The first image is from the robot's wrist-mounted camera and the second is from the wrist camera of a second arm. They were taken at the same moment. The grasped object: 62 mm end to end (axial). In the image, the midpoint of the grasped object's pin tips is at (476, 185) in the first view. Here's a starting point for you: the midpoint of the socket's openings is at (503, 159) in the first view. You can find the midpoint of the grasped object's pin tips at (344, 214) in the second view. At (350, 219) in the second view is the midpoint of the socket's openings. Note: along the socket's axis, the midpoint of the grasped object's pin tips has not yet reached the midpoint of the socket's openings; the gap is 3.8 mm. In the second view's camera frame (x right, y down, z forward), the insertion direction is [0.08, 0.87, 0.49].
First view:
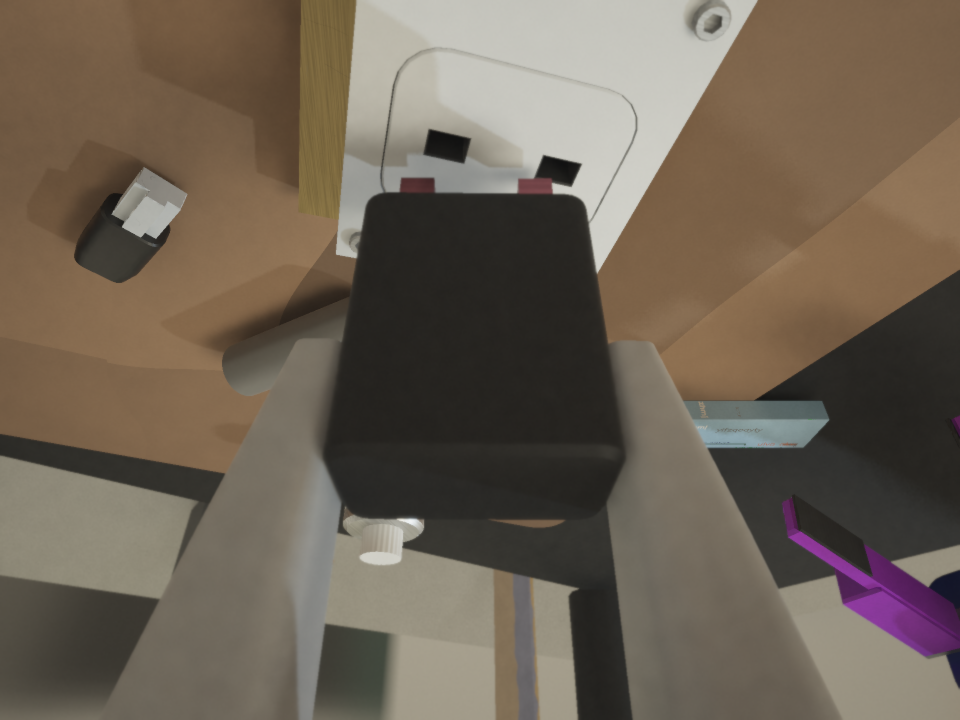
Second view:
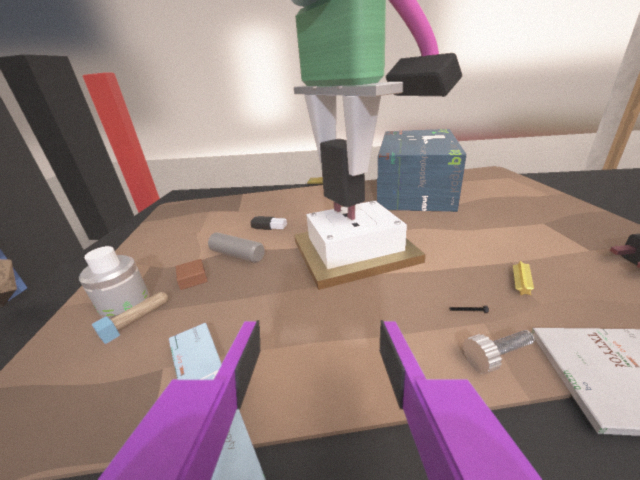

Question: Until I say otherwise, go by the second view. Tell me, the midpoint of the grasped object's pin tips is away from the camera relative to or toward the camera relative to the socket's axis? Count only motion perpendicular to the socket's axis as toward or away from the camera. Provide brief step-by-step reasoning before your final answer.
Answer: The second view: tip at (344, 214), socket at (350, 219)
The first view: tip at (476, 185), socket at (503, 159)
Let g be the gap along the axis, d the offset away from the second view's camera, and s the offset to the right in the second view
s ≈ -5.4 mm
In the second view it looks 4.5 mm out along the axis: 0.9 g + 0.43 d = 4.5
In the first view it looks 4.4 mm out along the axis: 0.58 g - 0.51 d - 0.64 s = 4.4
Solving: g = 3.8 mm, d = 2.5 mm
Final answer: Away
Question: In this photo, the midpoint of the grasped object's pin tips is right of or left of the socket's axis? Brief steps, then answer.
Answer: Tip at (344, 214), socket at (350, 219)
Gap along the axis ≈ 3.8 mm
Pushed straight in, it lands at (344, 218)
Its miss has a component of 6.1 px left
Scale that way ≈ 1.12 px/mm
Offset = 6.1 / 1.12 = 5.4 mm
Final answer: Left
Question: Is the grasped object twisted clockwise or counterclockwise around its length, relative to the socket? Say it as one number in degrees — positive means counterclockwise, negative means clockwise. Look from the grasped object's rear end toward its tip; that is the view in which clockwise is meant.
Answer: +14
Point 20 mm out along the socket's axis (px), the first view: (506, 230)
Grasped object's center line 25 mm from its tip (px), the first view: (475, 280)
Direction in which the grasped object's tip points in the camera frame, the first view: [0.00, -0.81, 0.59]
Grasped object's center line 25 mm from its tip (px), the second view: (343, 188)
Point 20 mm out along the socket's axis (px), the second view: (350, 198)
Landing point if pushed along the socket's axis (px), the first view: (476, 172)
